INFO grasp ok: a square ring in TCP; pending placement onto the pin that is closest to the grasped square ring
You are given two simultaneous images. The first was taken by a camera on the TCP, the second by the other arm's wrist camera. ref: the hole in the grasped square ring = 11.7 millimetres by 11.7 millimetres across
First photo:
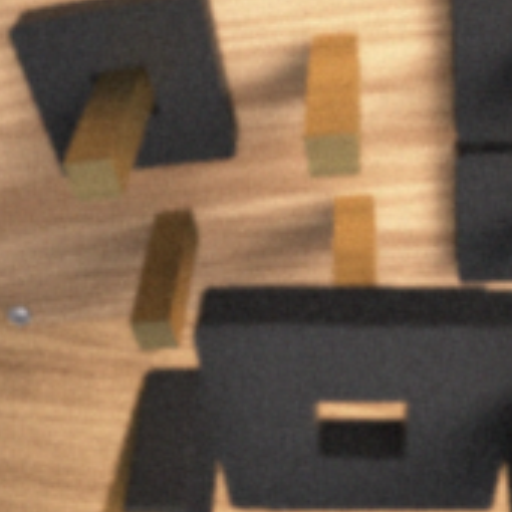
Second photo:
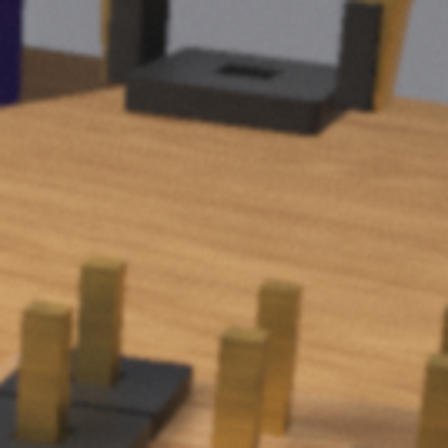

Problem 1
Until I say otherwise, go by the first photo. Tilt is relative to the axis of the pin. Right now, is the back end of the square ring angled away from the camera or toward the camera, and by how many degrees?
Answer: Toward the camera, 3 degrees

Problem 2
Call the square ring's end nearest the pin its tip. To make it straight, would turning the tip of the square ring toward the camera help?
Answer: Yes

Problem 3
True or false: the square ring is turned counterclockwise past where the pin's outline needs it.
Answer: False

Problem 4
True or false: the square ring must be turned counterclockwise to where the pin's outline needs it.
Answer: True

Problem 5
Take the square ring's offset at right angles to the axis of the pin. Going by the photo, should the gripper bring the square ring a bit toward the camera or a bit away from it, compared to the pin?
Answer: A bit toward the camera, 5 mm.

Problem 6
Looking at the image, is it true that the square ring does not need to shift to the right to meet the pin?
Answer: Yes

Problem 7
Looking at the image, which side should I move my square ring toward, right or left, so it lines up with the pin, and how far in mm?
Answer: Left, 5 mm

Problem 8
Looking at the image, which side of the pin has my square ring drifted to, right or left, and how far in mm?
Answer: Right, 5 mm
